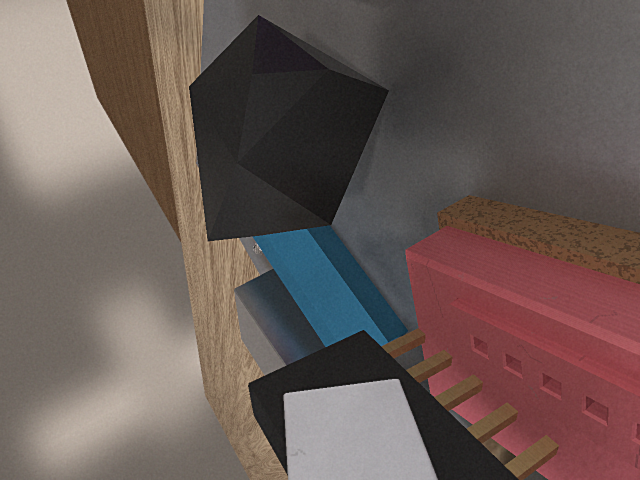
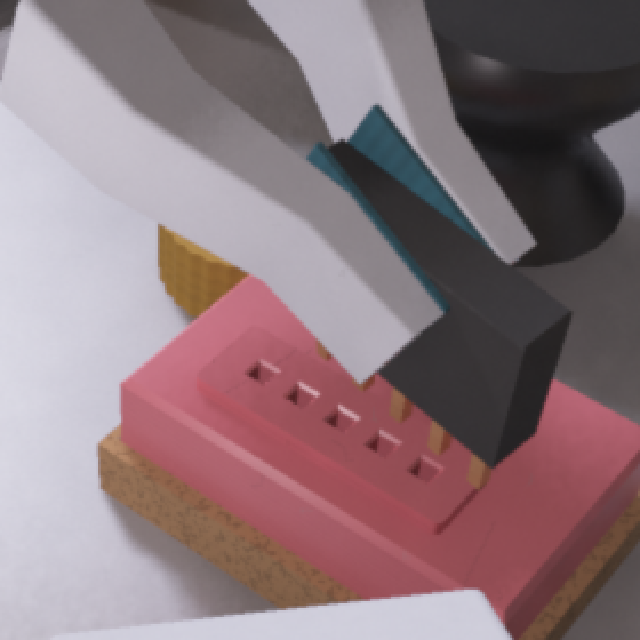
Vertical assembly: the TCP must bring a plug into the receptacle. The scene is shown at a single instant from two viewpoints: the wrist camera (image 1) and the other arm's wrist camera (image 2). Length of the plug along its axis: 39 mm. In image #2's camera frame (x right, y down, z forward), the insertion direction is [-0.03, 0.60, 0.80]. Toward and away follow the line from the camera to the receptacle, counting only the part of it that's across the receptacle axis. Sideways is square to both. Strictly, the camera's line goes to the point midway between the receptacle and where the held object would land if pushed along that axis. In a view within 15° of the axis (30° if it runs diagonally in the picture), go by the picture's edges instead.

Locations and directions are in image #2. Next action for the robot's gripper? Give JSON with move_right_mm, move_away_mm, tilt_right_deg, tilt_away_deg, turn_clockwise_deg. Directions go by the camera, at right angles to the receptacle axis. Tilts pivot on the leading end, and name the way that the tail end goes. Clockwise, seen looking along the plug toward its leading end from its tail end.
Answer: {"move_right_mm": -8.8, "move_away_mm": 4.5, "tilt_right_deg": 1, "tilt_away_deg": 7, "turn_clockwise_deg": -9}
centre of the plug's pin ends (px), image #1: [477, 382]
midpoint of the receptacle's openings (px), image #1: [550, 385]
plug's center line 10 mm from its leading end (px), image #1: [438, 405]
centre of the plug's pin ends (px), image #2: [400, 414]
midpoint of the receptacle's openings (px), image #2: [341, 419]
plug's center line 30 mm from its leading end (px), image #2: [421, 284]
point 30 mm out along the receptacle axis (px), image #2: [362, 276]
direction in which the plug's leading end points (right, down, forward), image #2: [0.02, 0.50, 0.86]
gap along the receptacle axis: 7.8 mm
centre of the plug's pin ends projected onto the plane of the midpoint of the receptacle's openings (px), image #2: [393, 448]
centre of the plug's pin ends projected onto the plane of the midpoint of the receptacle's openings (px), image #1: [503, 361]
